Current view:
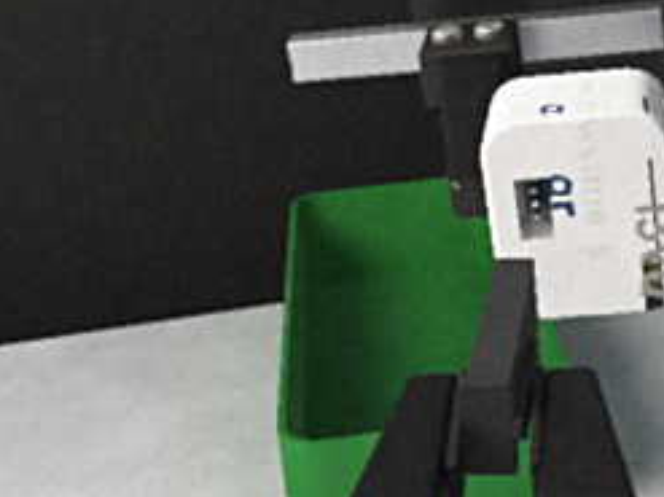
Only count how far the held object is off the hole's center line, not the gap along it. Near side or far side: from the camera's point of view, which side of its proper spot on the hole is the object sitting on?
Near side

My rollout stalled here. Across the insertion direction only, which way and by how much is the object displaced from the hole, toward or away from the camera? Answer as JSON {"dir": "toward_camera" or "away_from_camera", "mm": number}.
{"dir": "toward_camera", "mm": 3}

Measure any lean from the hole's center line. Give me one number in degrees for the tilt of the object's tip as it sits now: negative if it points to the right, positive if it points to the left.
-2°

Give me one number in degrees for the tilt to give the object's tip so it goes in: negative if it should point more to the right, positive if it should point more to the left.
+2°

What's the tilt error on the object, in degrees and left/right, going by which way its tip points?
2° right

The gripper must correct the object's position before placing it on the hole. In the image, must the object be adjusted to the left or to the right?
To the right
